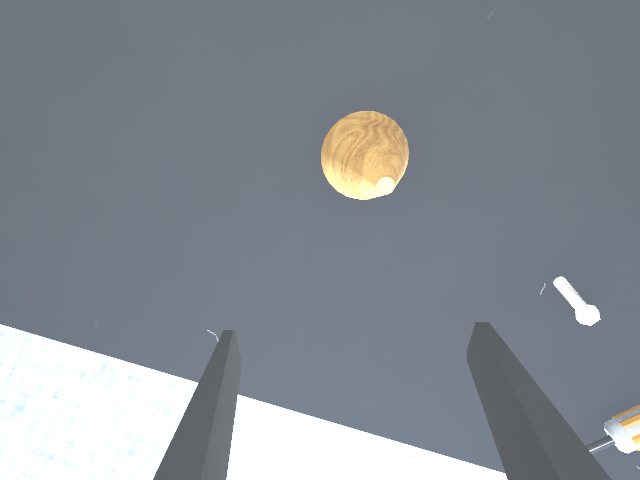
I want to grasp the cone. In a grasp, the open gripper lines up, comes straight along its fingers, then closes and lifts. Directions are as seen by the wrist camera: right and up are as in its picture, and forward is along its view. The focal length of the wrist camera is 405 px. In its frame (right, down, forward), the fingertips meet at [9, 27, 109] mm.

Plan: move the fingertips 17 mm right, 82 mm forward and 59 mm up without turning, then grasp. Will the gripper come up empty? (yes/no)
no

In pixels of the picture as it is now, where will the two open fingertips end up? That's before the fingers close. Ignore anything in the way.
[309, 174] and [442, 171]

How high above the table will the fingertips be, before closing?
51 mm
